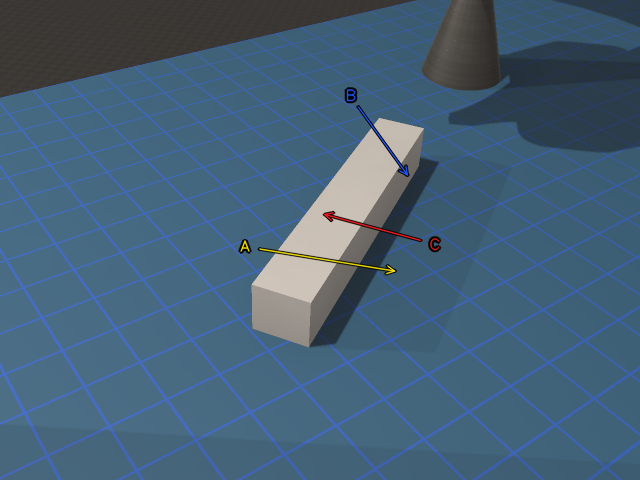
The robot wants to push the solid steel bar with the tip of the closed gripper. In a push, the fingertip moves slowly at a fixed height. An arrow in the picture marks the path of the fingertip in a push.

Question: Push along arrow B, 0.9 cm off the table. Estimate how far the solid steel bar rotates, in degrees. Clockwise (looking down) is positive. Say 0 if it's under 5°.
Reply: 13
